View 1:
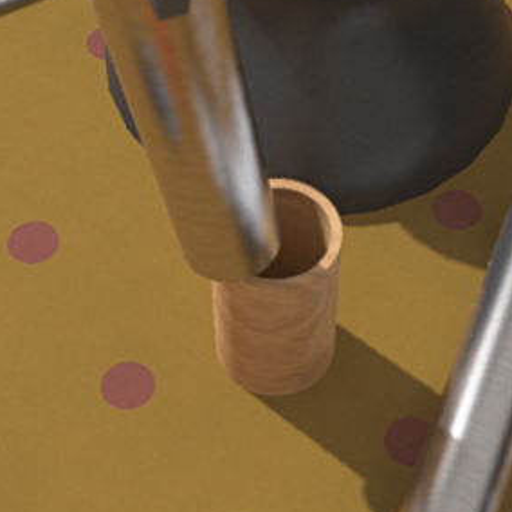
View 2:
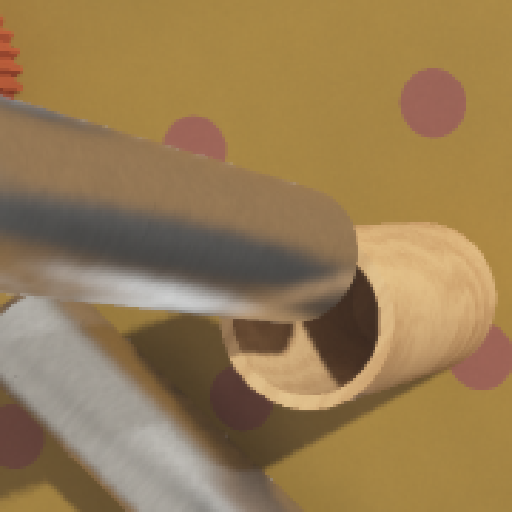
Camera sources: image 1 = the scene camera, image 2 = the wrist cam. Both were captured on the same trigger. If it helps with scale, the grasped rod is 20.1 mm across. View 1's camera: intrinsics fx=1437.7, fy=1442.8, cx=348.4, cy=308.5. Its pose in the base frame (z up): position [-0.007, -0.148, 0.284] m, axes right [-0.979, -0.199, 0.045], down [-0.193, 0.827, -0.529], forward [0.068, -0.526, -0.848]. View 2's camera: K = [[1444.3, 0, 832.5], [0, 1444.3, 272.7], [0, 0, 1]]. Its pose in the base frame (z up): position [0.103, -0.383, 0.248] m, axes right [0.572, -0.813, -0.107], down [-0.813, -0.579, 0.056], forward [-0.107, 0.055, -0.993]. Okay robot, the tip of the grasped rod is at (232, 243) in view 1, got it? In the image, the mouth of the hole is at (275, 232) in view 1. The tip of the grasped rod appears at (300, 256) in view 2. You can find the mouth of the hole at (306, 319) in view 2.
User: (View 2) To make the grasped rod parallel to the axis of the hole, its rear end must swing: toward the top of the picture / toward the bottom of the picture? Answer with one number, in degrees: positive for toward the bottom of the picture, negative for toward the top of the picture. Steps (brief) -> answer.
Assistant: Leading end at (300, 256)
50 mm back along its center line: (75, 211)
If it were straight, that would be at (89, 275)
The difference has a component of 66.2 px toward the top of the picture
At about 8.92 px/mm, that's 66.2 / 8.92 = 7.4 mm
Its rear end leans asin(7.4 / 50) = 9° that way, so its leading end points toward the bottom of the picture
Final answer: 9
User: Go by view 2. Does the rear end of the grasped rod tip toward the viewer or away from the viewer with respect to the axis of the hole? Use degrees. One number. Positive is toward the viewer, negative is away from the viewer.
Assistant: -1
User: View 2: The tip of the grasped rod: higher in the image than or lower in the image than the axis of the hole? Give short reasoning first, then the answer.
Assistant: Leading end at (300, 256), hole at (306, 319)
Gap along the axis ≈ 1.4 mm
Pushed straight in, it lands at (304, 255)
Its miss has a component of 63.2 px toward the top of the picture
Scale that way ≈ 6.77 px/mm
Offset = 63.2 / 6.77 = 9.3 mm
Final answer: higher
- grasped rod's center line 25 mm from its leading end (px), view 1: (212, 176)
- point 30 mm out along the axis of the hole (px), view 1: (276, 138)
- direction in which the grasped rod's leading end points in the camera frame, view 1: [0.07, 0.45, 0.89]
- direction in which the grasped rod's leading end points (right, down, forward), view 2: [0.14, 0.09, 0.99]
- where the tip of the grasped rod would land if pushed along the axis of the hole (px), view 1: (232, 246)
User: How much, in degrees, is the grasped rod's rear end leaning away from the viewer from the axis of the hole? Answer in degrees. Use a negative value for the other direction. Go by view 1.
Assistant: -5
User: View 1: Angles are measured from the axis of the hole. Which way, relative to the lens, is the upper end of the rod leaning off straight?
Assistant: Toward the lens
